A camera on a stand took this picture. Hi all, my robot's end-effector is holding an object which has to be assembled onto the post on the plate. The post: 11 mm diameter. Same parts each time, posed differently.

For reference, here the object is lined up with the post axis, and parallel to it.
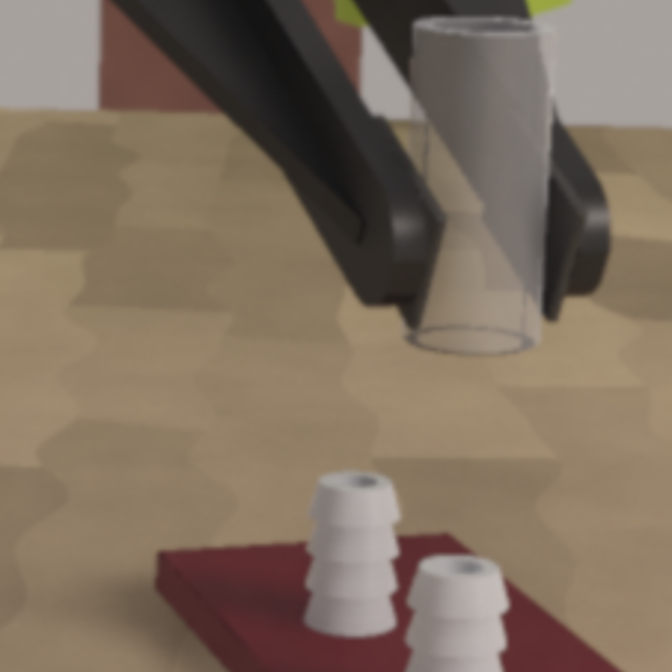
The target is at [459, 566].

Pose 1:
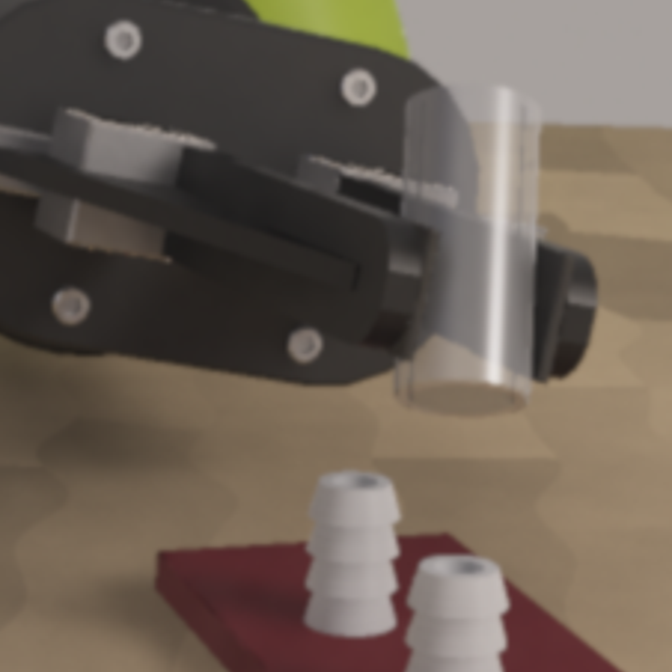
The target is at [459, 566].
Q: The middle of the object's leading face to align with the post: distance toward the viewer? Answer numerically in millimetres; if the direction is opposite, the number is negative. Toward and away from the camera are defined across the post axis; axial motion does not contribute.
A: +2.0

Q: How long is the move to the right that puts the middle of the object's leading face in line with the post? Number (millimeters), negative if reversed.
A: +0.6

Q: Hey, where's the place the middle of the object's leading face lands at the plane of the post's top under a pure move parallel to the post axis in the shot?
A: [453, 561]

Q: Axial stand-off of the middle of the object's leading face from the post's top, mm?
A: 18.2 mm

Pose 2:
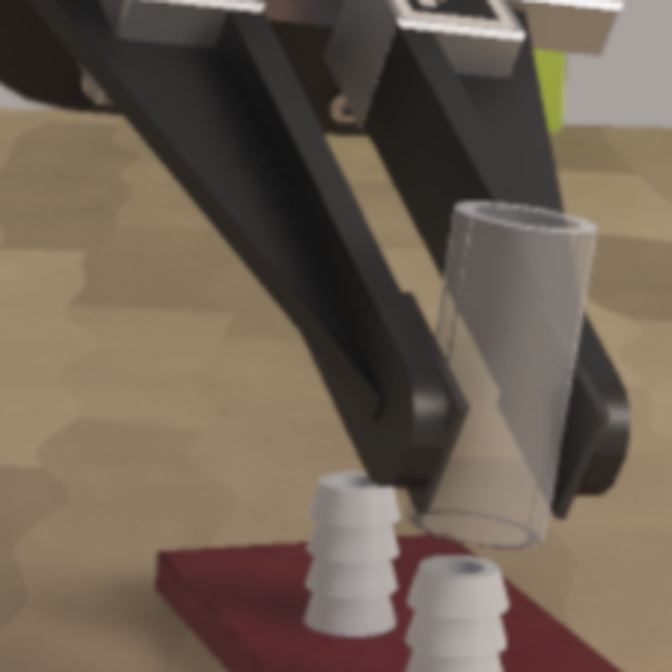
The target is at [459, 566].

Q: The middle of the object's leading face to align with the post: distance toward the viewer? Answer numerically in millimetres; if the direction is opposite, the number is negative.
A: -9.5

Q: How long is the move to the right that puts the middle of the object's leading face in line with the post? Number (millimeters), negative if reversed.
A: -1.5

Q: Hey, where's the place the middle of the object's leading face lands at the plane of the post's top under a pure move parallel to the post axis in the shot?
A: [472, 593]

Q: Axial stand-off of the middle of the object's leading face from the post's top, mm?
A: 7.2 mm

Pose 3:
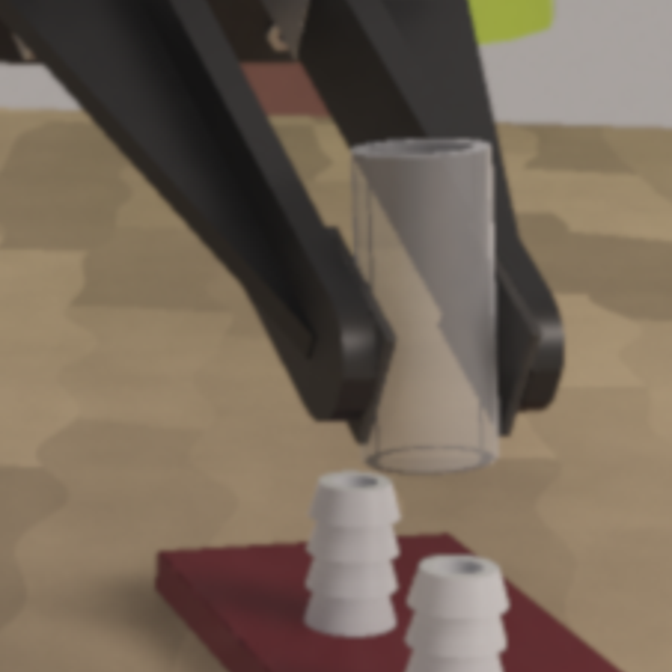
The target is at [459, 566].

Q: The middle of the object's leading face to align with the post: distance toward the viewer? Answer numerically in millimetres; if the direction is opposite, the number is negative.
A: -2.5

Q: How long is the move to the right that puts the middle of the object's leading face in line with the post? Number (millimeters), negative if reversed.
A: +3.7

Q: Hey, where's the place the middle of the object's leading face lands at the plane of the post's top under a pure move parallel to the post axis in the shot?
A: [425, 572]

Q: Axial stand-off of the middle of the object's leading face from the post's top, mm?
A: 12.6 mm

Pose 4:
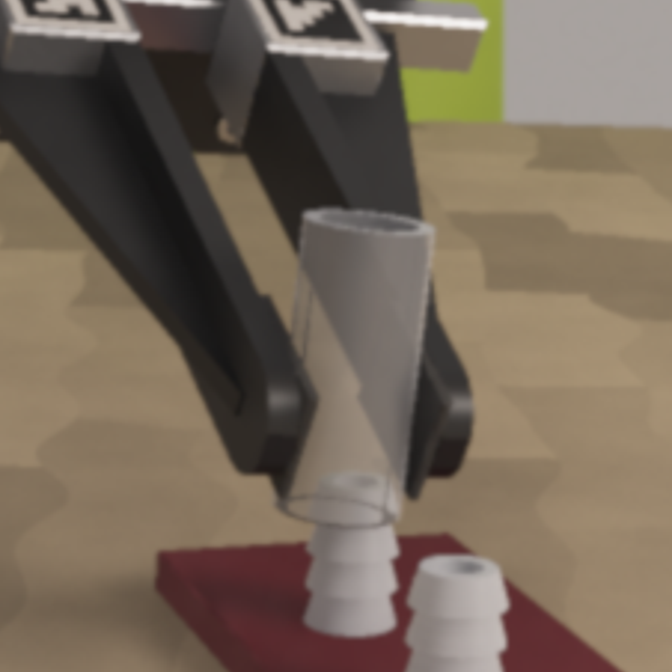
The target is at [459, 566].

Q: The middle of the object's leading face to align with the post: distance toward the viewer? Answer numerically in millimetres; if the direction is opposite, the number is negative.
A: +15.9

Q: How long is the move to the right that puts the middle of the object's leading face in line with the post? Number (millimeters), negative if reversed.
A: +14.0

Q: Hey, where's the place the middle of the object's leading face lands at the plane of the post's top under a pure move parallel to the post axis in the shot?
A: [335, 521]

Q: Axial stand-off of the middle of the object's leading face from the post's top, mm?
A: 1.1 mm

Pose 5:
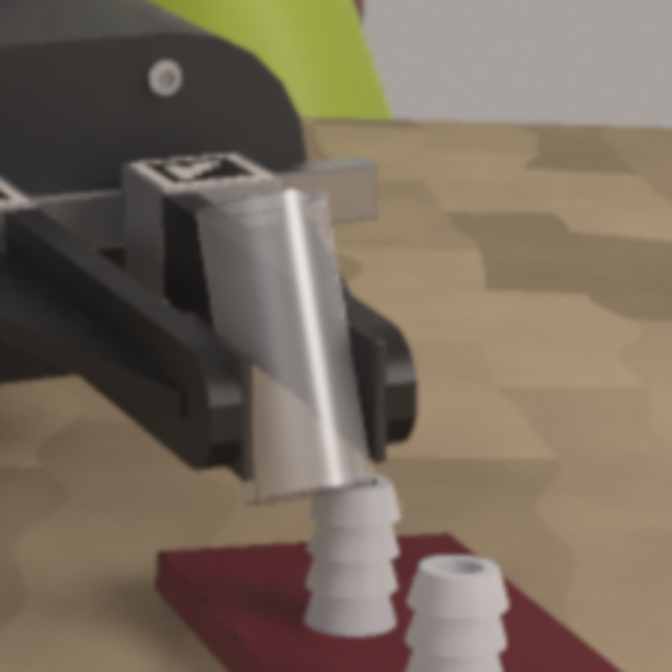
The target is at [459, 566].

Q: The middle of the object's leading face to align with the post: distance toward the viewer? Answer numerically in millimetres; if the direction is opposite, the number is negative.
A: +13.0

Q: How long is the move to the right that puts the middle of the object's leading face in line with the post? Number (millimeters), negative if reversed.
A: +17.1

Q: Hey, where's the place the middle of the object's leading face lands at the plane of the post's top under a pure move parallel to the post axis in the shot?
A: [306, 527]

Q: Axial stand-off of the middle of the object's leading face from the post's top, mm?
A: 3.8 mm

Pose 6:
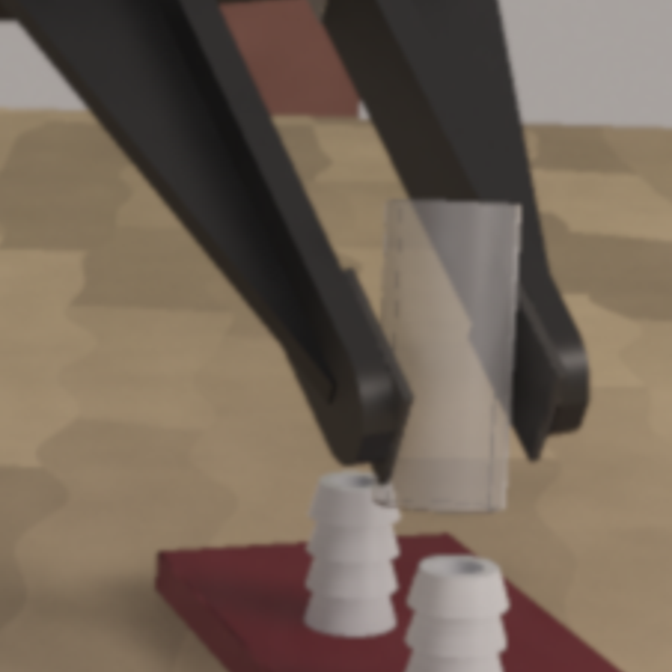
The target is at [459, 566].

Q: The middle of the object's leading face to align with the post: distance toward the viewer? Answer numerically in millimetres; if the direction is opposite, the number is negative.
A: +5.6

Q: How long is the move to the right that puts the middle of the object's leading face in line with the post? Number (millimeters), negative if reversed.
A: +2.6

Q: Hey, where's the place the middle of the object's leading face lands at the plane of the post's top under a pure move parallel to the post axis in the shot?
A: [436, 550]

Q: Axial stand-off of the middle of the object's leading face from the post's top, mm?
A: 5.1 mm

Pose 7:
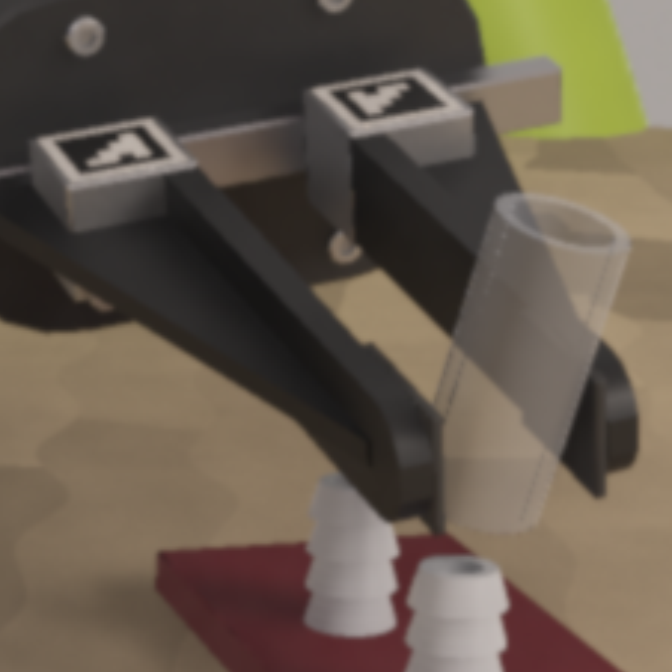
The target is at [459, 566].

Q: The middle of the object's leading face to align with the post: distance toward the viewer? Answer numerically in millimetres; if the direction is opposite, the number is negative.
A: +1.0

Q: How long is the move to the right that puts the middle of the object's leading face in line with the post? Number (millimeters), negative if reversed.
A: -1.1

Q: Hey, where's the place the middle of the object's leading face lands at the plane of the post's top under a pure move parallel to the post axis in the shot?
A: [469, 564]

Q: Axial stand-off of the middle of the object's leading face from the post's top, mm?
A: 7.1 mm
